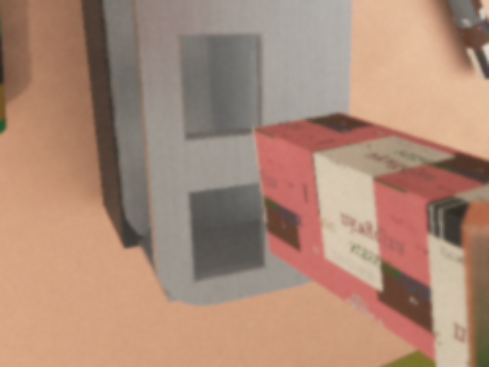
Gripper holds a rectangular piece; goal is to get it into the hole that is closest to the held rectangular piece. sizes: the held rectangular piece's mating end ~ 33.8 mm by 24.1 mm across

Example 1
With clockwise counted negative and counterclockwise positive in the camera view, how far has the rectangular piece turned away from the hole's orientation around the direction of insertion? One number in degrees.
+3.3°
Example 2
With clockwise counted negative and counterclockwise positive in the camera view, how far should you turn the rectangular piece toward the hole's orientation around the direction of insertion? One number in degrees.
-3.3°
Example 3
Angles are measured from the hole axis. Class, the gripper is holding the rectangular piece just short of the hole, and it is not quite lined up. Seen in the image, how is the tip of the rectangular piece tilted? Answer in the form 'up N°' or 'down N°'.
down 6.9°
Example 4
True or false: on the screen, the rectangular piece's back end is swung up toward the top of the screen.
True
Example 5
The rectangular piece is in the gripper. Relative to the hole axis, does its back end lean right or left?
right
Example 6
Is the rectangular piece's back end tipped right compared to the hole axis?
yes
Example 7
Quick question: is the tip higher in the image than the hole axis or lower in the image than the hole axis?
lower
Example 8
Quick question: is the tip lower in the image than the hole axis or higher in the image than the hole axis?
lower
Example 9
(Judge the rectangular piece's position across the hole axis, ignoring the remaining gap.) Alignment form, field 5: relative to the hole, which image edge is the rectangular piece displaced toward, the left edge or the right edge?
Left edge
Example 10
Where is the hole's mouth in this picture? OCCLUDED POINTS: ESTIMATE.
(224, 87)
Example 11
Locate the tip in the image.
(303, 179)
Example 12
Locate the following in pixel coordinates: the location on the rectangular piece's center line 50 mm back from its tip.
(406, 228)
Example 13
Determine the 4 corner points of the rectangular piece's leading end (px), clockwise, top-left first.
(255, 130), (334, 116), (345, 223), (271, 244)
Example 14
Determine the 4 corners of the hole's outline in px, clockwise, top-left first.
(180, 36), (261, 35), (263, 132), (186, 139)
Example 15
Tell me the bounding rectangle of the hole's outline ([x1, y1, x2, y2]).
[180, 35, 263, 139]
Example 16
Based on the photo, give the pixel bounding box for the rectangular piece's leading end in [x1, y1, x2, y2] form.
[255, 116, 345, 244]
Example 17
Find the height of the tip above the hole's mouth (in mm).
75.7 mm
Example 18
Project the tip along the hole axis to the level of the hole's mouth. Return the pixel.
(220, 98)
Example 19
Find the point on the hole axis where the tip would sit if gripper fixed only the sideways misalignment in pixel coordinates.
(308, 165)
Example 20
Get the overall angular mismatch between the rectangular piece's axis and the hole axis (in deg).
9.6°
